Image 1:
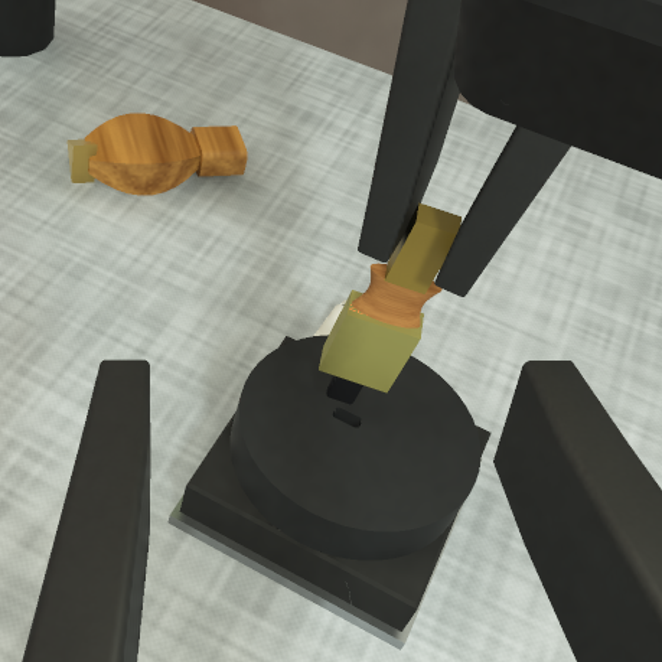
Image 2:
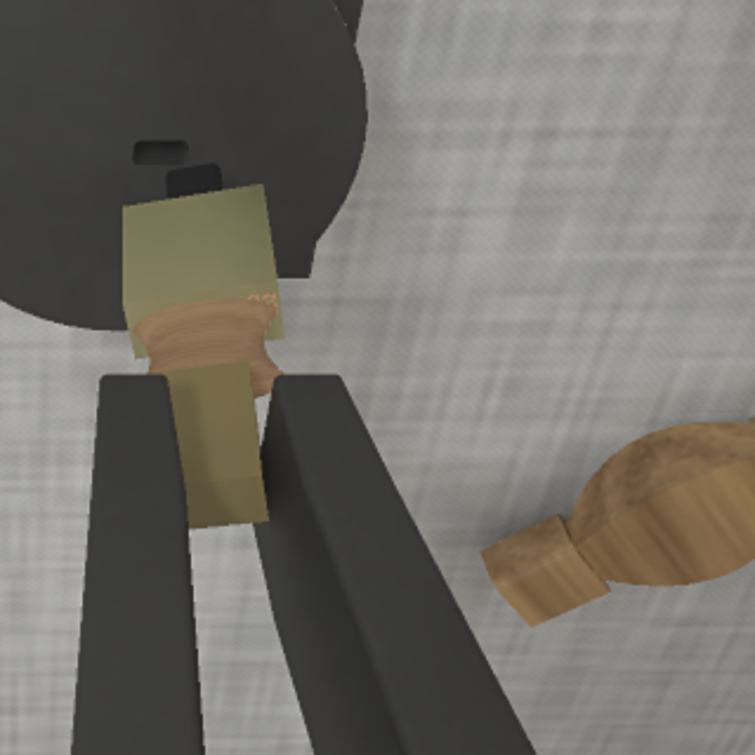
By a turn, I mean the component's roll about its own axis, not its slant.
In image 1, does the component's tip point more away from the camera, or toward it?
Away

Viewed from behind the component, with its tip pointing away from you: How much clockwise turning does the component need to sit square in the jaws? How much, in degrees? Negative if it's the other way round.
14

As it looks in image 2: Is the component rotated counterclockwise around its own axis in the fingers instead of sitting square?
Yes
